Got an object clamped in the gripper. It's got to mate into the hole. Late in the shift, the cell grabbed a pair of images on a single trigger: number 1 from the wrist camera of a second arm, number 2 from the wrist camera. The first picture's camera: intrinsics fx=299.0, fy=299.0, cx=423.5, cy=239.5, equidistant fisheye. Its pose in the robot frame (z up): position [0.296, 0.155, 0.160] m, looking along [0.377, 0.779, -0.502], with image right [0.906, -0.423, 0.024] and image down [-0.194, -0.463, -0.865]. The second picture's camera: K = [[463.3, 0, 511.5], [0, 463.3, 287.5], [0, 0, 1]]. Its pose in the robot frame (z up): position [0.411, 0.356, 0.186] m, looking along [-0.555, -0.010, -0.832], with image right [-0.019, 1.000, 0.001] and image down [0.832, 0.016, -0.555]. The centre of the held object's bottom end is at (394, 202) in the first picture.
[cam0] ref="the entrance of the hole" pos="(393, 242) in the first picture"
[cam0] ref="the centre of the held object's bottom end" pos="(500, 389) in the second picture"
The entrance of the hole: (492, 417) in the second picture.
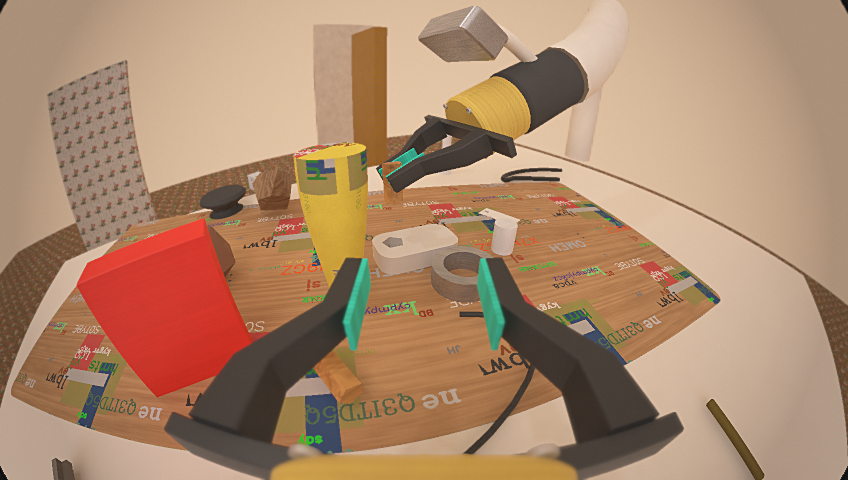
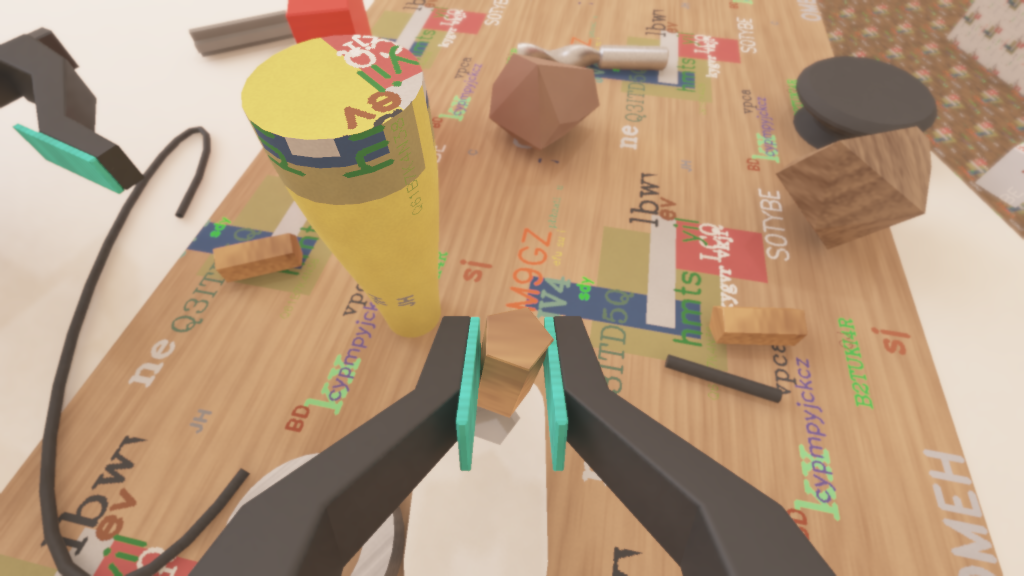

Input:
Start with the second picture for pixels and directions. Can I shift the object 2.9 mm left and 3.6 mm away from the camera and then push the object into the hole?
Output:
No. Swing the object's tail end 8° left, pivoting on its tip. Then make that move, and slide it straight in.
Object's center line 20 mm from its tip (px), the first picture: (393, 176)
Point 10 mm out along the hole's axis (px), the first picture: (392, 231)
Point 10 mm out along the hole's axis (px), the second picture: (491, 406)
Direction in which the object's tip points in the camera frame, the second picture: [-0.14, 0.54, 0.83]
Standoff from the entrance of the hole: 32.6 mm
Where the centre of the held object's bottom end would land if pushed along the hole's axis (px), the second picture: (502, 427)
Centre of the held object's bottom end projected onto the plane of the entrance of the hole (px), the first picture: (395, 239)
